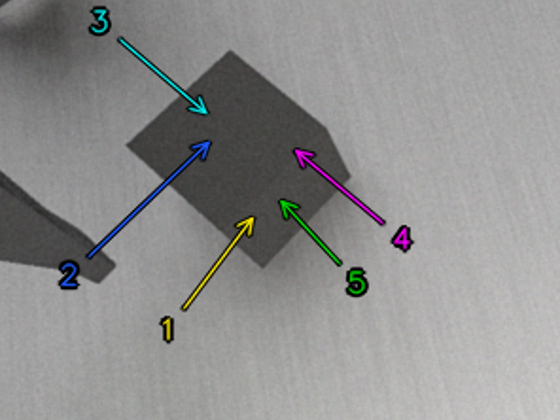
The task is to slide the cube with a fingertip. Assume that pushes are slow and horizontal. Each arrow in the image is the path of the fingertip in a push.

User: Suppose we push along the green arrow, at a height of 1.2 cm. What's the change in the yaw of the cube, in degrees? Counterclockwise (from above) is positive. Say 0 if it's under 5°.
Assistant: 0
